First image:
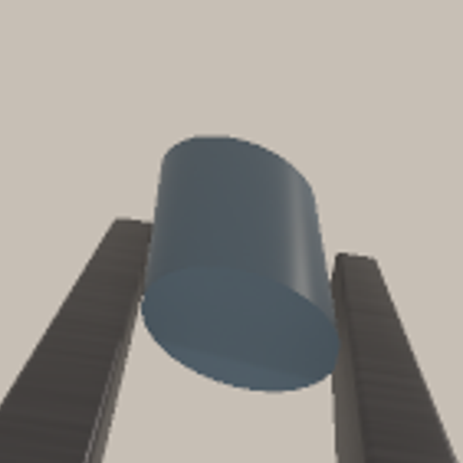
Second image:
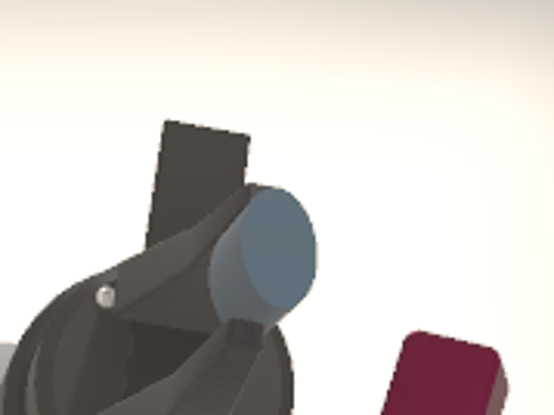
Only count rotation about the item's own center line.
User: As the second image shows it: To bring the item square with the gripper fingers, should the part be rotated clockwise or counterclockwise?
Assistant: Clockwise
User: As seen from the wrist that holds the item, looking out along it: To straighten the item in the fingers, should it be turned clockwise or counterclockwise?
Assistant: Counterclockwise
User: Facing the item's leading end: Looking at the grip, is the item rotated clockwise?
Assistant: No
